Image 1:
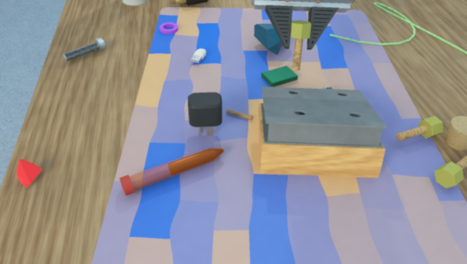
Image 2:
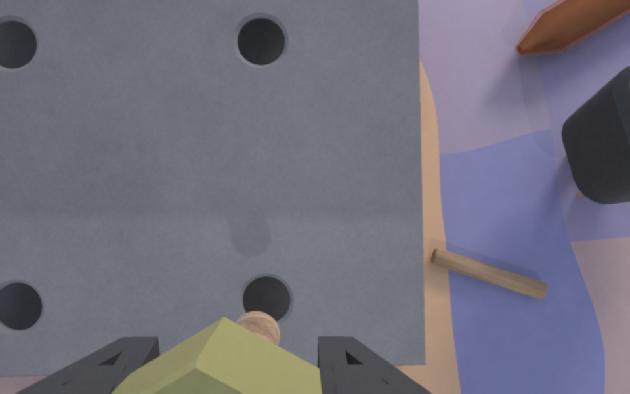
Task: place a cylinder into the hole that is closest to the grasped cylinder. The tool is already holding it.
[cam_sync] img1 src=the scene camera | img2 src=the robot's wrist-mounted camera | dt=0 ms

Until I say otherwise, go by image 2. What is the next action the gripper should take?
It's lined up and straight, so guide it straight in.
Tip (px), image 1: (296, 69)
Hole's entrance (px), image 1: (293, 92)
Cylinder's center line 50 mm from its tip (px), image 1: (300, 26)
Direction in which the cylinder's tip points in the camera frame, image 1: [-0.03, 0.89, 0.45]
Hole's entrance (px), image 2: (266, 301)
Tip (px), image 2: (255, 335)
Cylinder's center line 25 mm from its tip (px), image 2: (240, 382)
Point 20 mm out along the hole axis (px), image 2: (259, 321)
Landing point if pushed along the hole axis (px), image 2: (265, 304)
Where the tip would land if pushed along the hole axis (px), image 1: (293, 91)
